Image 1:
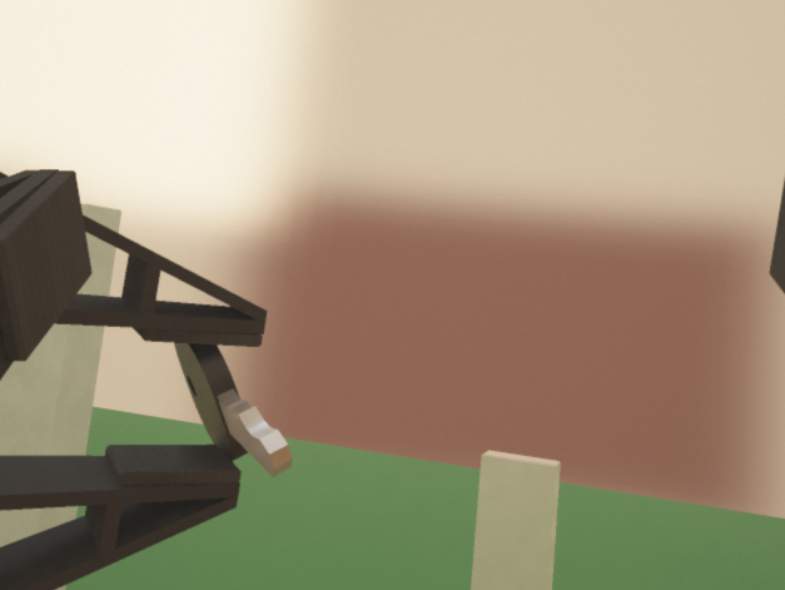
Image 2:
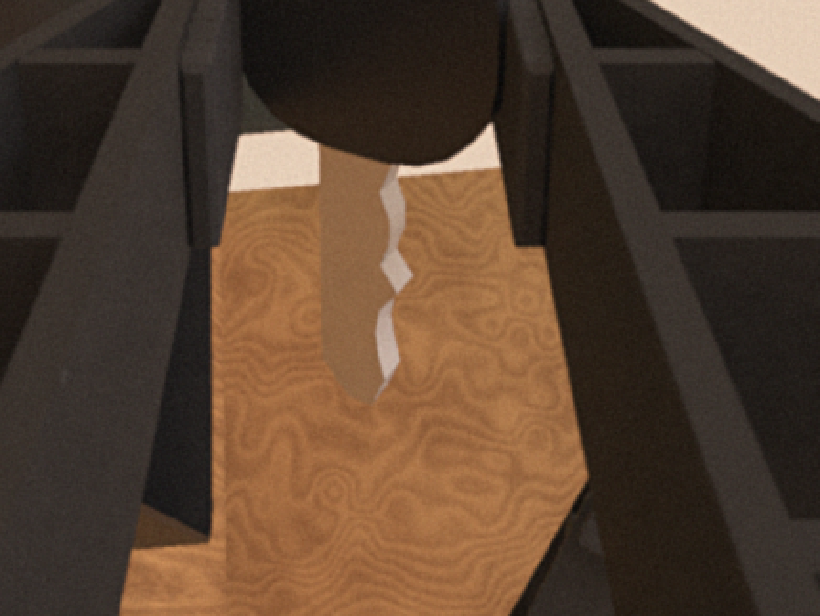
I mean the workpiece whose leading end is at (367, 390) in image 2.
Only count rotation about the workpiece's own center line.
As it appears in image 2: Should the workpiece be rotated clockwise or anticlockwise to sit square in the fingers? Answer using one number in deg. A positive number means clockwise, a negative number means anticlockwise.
-28

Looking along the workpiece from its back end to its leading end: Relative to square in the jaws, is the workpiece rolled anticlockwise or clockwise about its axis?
clockwise

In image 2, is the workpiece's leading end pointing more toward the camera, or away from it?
away
